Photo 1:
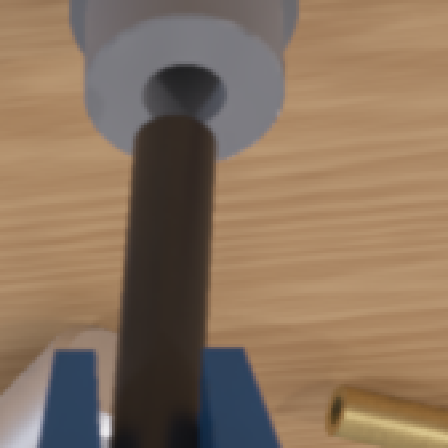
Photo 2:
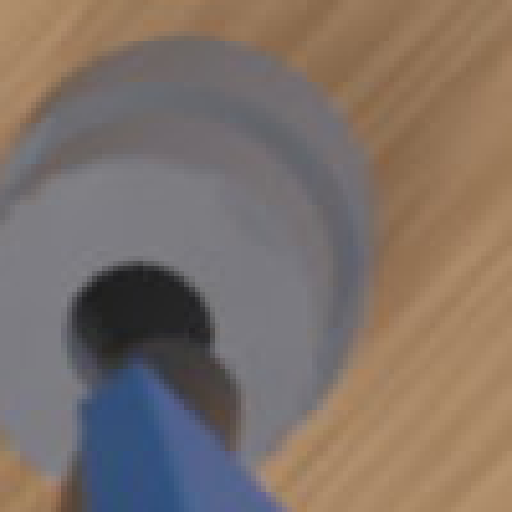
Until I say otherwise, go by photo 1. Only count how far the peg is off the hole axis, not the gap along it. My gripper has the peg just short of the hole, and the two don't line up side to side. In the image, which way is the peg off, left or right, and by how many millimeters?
Left, 1.0 mm
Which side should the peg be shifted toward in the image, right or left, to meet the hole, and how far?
Right, 1.0 mm
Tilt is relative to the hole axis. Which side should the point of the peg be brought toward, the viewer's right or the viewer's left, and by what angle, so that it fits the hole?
The viewer's left, 3°
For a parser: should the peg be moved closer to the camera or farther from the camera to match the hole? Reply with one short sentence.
It should be moved farther from the camera.
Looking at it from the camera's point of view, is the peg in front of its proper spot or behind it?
front
